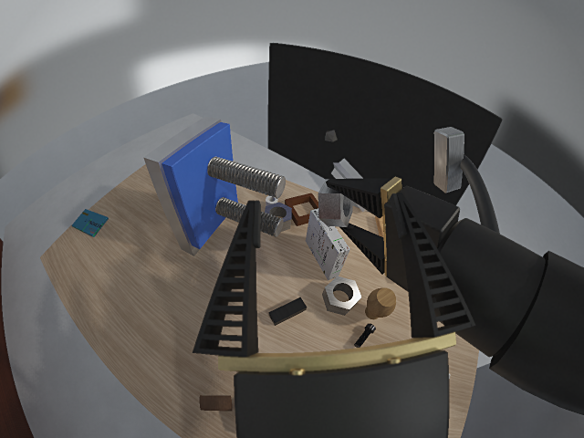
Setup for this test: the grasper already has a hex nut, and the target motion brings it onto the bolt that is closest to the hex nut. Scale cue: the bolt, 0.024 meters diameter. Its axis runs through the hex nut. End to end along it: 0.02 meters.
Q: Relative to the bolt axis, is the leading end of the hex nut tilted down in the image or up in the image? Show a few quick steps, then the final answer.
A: Leading end at (326, 202)
20 mm back along its center line: (346, 203)
If it were straight, that would be at (346, 209)
The difference has a component of 6.0 px up in the image
At about 1.08 px/mm, that's 6.0 / 1.08 = 5.6 mm
Its rear end leans asin(5.6 / 20) = 16° that way, so its leading end points down in the image
Answer: down
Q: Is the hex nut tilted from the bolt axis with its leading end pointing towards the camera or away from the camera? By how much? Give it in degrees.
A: 16° away
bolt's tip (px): (281, 187)
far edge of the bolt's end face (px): (284, 188)
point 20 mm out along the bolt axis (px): (299, 193)
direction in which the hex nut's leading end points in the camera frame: [-0.87, -0.05, 0.50]
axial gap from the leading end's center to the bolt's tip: 47.0 mm
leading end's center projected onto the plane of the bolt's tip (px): (281, 187)
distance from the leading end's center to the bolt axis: 0.2 mm
